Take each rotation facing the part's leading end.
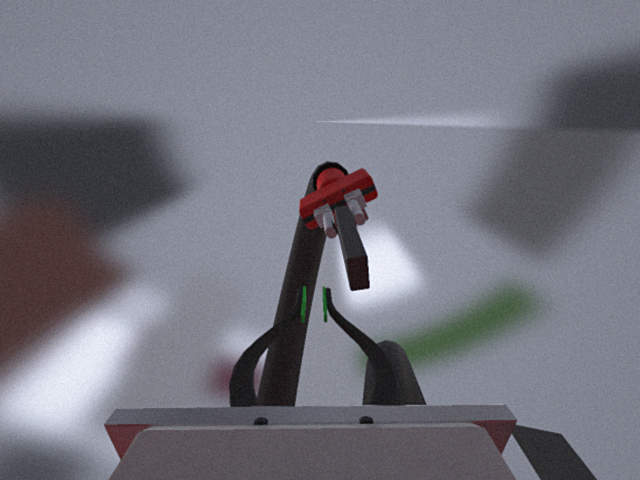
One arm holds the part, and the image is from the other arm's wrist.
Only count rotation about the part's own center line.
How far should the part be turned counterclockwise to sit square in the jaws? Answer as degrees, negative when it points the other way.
17.8
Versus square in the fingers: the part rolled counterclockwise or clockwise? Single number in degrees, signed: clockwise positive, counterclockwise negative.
17.8
